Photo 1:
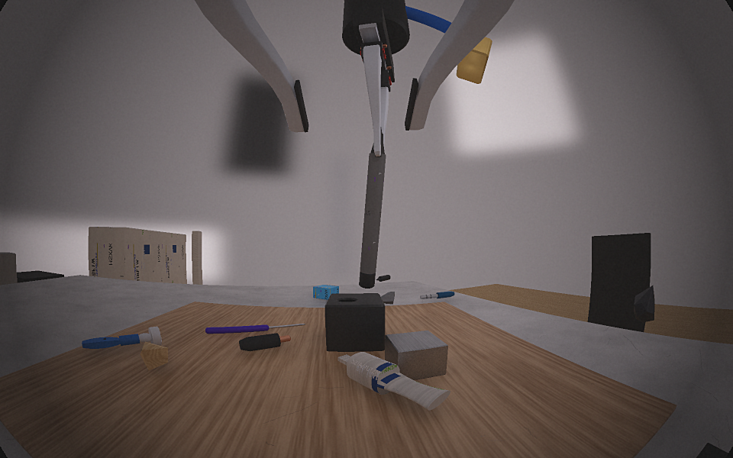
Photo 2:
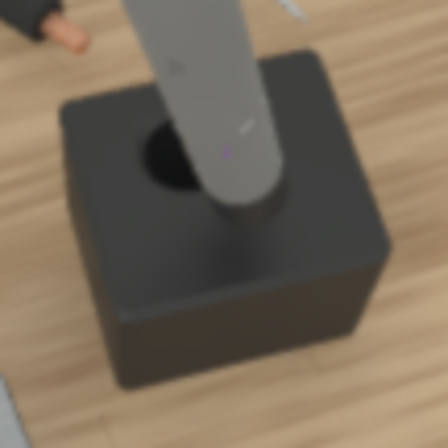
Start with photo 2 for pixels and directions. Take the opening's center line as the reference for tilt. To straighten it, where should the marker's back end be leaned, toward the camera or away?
It should be leaned away from the camera.
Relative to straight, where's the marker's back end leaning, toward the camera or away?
It's leaning toward the camera.
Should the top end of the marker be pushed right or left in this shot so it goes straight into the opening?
Right.
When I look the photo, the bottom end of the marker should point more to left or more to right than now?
left
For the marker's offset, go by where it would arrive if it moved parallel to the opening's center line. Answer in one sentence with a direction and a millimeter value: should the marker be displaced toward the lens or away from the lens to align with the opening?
It should be displaced 13.1 mm away from the lens.
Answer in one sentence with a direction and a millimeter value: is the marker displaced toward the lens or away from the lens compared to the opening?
It is displaced 13.1 mm toward the lens.
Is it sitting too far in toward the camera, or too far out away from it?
Too far in toward the camera
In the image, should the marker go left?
Yes
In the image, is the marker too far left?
No
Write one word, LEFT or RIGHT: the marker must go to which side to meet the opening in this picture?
LEFT
